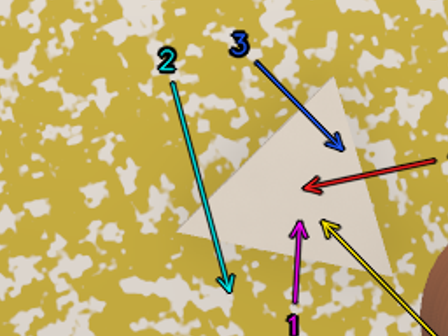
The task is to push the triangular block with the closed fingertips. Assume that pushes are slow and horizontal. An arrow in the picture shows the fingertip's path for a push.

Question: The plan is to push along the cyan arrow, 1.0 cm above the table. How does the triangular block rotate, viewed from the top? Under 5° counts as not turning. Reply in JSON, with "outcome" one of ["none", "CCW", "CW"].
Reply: {"outcome": "CCW"}
